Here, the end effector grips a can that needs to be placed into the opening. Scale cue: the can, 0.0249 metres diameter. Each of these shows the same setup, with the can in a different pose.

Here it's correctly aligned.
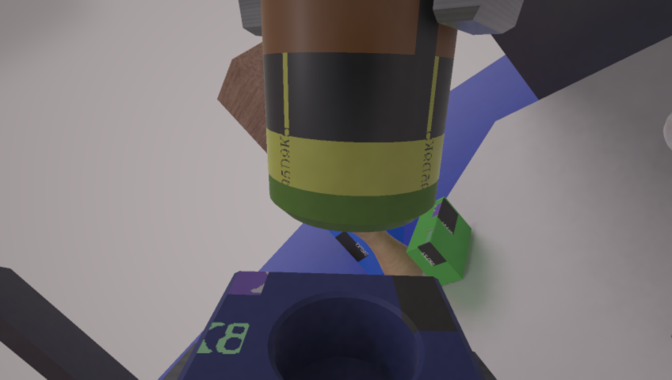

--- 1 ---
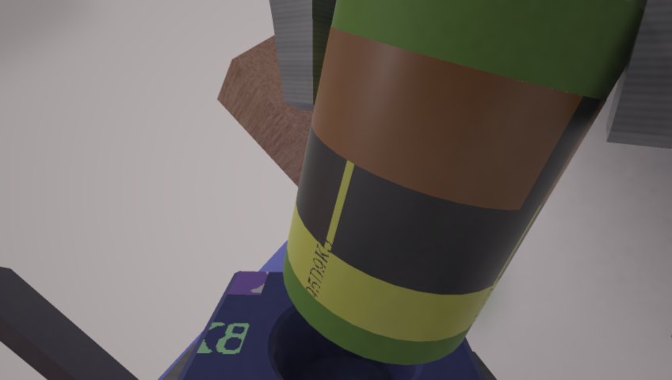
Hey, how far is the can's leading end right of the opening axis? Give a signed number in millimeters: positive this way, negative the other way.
3.6

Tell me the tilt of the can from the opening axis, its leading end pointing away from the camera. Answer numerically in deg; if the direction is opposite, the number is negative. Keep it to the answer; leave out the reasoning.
7
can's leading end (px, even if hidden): [372, 288]
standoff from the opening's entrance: 17.5 mm
